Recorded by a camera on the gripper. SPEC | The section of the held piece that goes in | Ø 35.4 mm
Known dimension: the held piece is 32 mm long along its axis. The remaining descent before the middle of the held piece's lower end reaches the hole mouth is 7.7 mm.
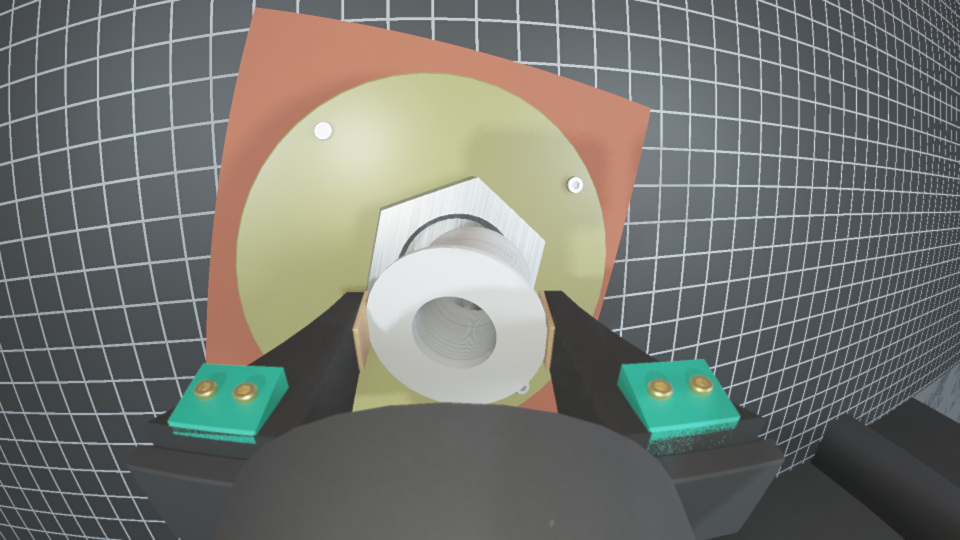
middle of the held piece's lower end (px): (474, 279)
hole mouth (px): (456, 274)
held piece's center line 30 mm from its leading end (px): (455, 330)
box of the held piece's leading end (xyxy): [420, 226, 530, 327]
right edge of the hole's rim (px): (509, 270)
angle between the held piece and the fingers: 12°
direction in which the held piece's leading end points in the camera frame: [0.15, -0.42, 0.89]
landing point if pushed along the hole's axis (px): (468, 273)
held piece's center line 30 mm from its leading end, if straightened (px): (502, 312)

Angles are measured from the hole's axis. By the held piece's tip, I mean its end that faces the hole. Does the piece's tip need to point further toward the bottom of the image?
Yes

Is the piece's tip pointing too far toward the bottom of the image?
No

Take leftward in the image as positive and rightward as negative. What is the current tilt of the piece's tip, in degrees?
-23°

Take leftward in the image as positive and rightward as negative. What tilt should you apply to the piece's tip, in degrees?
23°

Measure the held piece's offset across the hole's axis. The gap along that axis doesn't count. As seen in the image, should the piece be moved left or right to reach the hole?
Left

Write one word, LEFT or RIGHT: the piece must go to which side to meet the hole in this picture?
LEFT
